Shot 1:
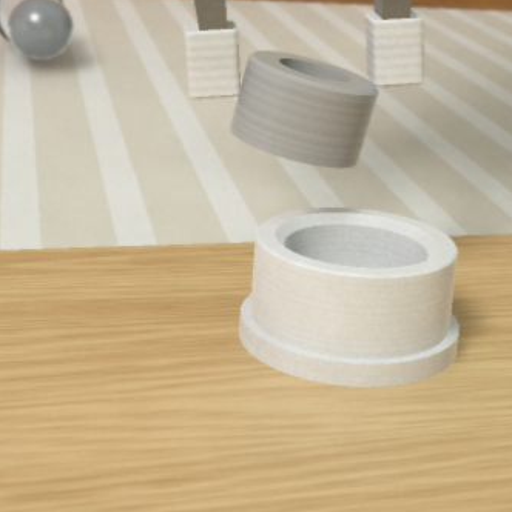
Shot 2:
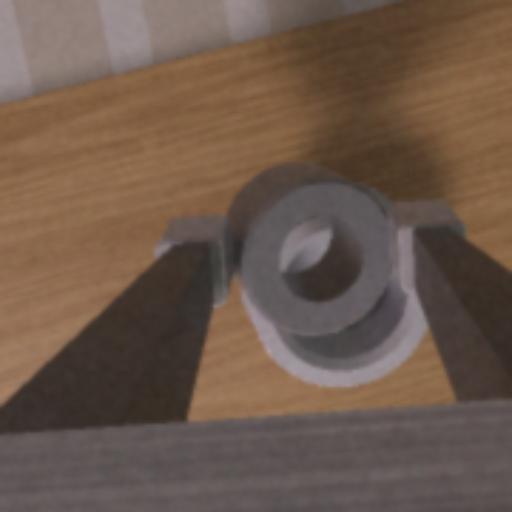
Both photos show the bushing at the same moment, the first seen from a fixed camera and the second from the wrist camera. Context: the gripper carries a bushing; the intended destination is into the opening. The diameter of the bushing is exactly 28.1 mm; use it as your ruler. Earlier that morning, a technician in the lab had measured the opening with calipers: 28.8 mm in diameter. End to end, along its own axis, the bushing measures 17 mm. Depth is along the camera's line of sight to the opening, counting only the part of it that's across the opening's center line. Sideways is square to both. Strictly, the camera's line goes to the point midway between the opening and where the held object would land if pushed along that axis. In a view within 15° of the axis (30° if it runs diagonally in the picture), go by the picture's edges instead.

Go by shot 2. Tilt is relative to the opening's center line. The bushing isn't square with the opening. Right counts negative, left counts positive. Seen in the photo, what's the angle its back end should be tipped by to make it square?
10°
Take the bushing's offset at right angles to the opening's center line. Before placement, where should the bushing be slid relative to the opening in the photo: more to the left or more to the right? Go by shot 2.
It should be slid more to the right.
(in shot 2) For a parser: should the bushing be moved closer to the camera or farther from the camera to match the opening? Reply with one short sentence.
It should be moved farther from the camera.
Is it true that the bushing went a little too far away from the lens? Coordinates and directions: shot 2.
No
